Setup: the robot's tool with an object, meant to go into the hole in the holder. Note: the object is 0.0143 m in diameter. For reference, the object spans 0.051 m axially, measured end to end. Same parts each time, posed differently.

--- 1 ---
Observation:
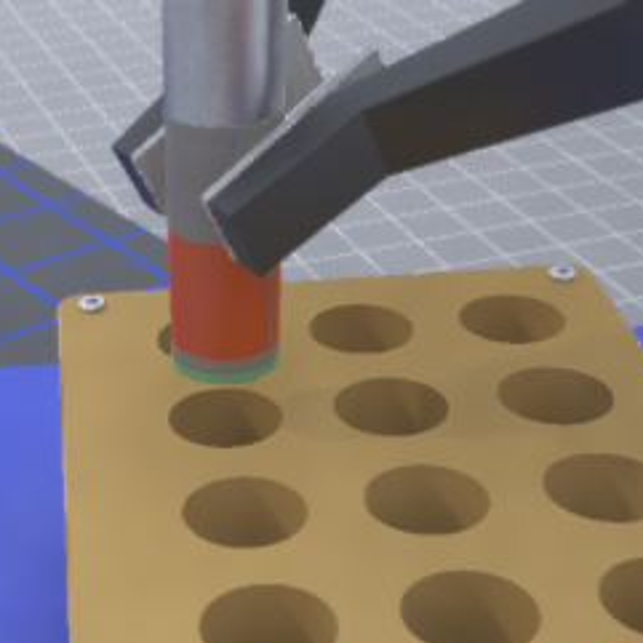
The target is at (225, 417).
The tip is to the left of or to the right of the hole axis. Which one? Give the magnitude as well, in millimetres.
0.0 mm
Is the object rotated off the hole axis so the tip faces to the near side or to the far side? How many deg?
0°
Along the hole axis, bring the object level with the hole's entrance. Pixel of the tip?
(225, 417)

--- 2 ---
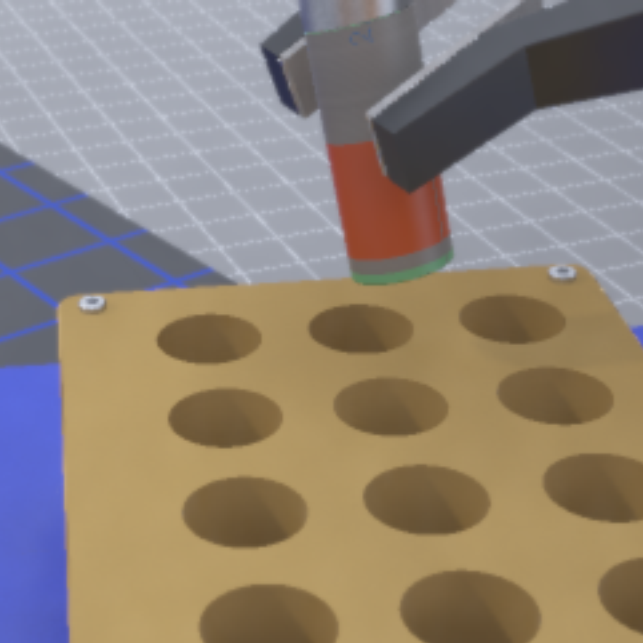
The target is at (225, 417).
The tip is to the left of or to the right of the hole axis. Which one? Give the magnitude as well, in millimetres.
Right, 23.5 mm
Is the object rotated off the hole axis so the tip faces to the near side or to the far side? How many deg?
Near side, 9°
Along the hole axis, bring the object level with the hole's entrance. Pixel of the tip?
(396, 352)

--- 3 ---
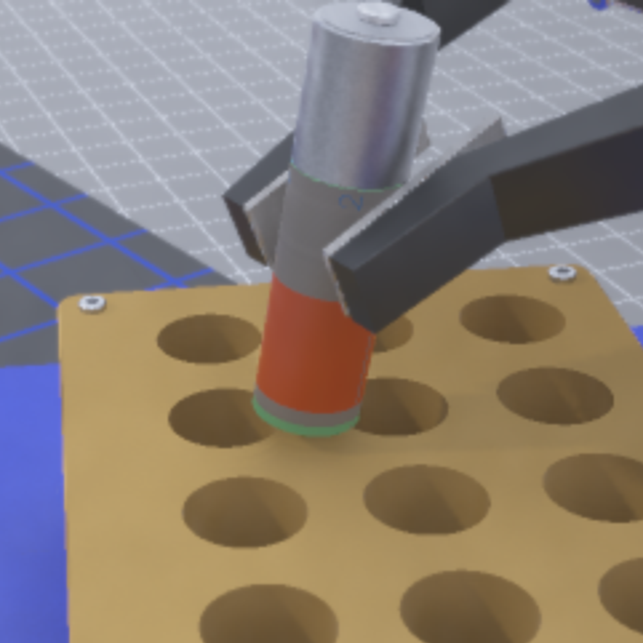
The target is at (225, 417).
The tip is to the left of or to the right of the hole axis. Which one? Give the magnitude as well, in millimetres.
Right, 10.7 mm
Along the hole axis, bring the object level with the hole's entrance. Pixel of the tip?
(304, 427)

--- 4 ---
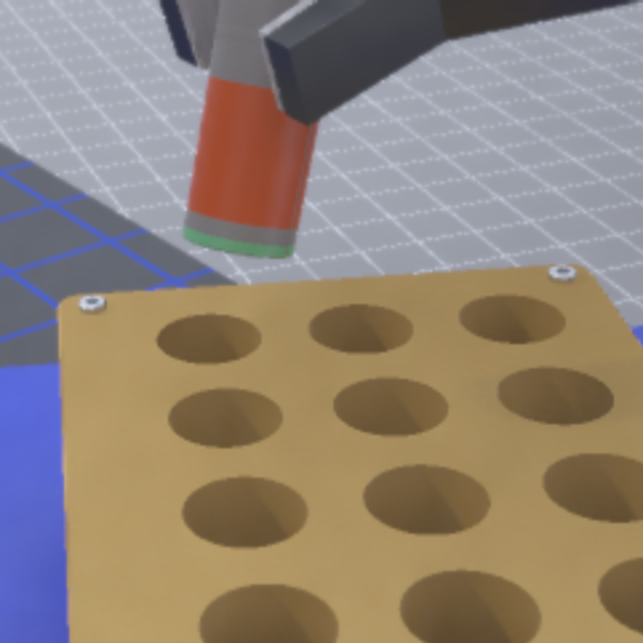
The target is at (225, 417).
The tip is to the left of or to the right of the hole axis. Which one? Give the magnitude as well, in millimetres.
Right, 1.6 mm
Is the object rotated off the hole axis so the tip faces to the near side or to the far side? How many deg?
Near side, 16°
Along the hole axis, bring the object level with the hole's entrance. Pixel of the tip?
(236, 412)

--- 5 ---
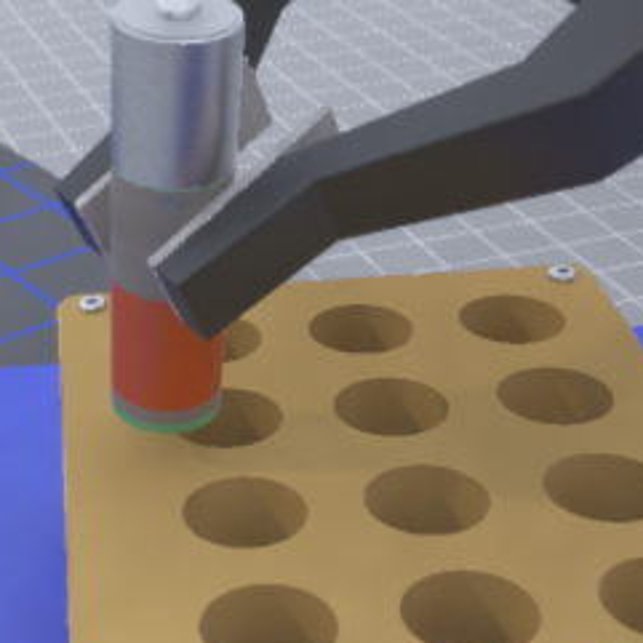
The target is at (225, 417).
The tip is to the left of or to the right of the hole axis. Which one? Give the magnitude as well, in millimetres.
Left, 8.0 mm
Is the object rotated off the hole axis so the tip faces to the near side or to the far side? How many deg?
Far side, 5°
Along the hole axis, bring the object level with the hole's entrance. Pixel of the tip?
(166, 443)

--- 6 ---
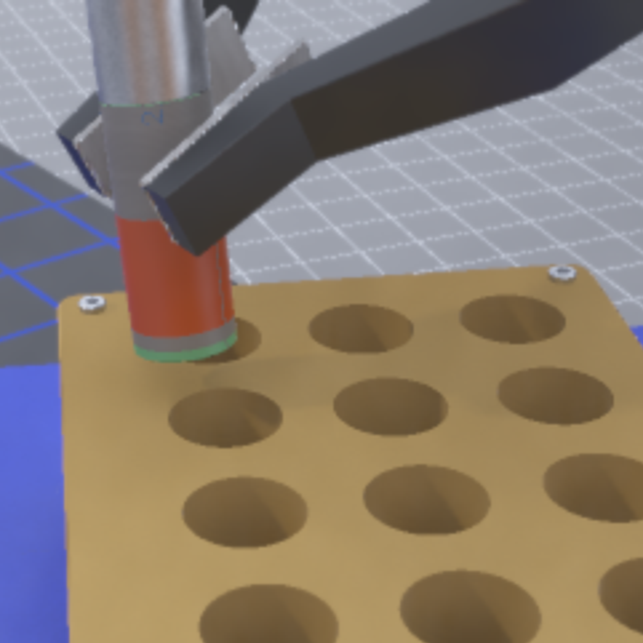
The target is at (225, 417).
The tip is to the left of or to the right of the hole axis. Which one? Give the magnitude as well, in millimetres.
Left, 5.3 mm
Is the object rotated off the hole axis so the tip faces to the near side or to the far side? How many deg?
Near side, 8°
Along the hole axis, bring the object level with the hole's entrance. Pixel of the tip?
(186, 387)

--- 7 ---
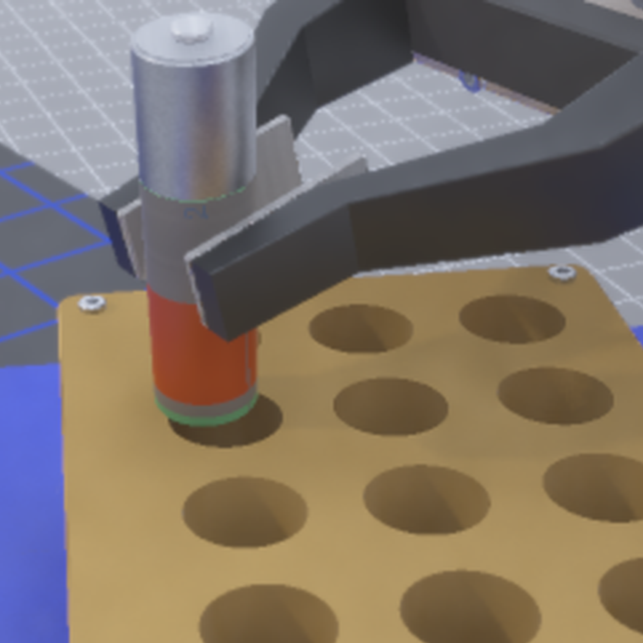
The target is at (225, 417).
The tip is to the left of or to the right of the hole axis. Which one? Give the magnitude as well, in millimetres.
Left, 2.6 mm
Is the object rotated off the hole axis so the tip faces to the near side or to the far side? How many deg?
Far side, 6°
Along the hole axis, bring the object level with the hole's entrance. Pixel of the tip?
(206, 402)

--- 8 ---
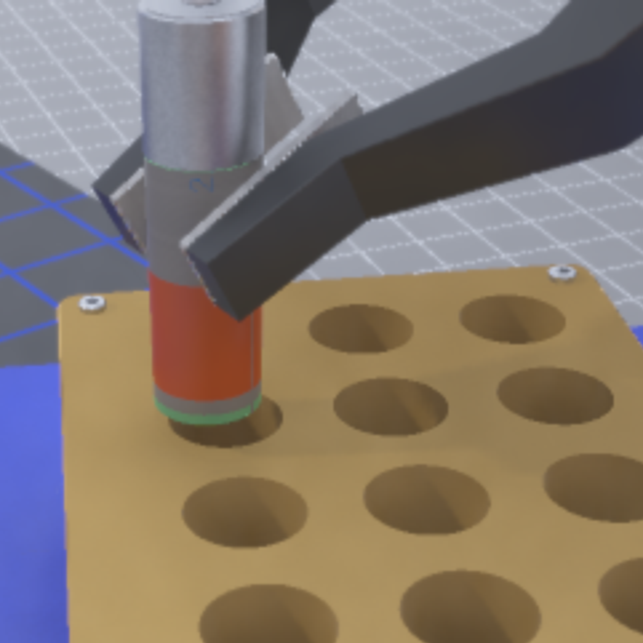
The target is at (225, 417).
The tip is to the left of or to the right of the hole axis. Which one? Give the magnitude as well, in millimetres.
Left, 2.4 mm
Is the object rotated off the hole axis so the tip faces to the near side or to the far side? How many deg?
Near side, 1°
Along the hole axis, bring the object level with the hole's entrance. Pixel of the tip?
(207, 430)
